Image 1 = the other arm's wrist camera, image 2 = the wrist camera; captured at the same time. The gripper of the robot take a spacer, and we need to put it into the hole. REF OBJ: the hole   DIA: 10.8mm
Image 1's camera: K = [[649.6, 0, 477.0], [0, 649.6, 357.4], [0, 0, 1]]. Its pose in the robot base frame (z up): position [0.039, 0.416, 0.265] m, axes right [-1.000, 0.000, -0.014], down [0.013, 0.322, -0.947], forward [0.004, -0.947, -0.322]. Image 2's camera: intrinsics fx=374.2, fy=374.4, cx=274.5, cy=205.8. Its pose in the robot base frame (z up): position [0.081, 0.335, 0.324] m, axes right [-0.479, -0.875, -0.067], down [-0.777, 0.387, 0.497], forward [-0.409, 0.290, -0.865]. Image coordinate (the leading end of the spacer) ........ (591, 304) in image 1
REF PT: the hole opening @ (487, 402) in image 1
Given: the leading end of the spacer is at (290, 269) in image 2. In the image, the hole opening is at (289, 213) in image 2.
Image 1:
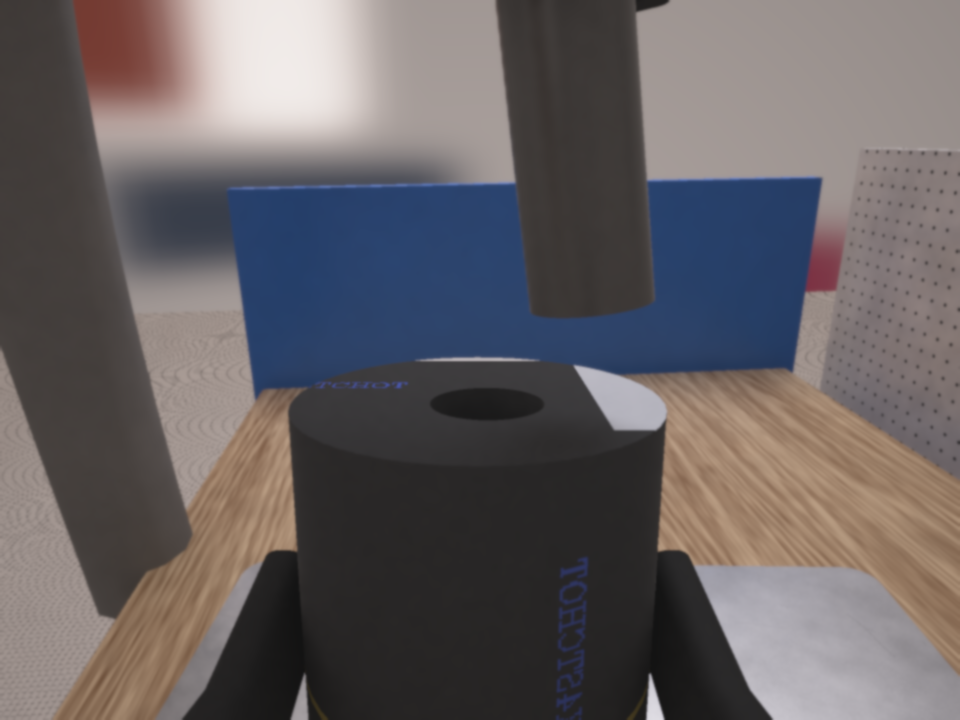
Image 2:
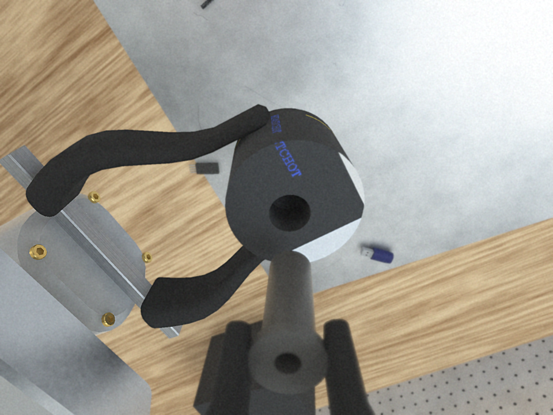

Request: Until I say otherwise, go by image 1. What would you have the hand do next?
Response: Swing the spacer's rear end 7° right and 2° farther from the camera, pivoting on its leading end. Move the spacer 9.0 mm left and 4.3 mm farther from the camera. Then push it straight in.
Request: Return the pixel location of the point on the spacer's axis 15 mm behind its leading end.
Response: (574, 114)
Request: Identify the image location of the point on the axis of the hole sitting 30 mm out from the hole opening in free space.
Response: (488, 59)
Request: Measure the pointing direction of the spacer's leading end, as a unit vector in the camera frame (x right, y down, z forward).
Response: [0.13, 0.96, 0.24]
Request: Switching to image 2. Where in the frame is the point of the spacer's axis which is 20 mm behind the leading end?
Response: (288, 323)
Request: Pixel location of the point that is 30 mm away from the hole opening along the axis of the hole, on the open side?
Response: (301, 291)
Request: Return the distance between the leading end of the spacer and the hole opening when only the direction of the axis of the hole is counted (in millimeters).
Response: 10.0
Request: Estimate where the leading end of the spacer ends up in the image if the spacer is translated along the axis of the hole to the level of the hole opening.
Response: (287, 246)
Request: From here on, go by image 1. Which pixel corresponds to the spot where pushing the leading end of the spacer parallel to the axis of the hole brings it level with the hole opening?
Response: (586, 419)
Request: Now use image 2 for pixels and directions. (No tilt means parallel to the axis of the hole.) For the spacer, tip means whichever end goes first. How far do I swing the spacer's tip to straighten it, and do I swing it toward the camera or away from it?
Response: 6°, toward the camera
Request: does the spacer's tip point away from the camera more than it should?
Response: yes
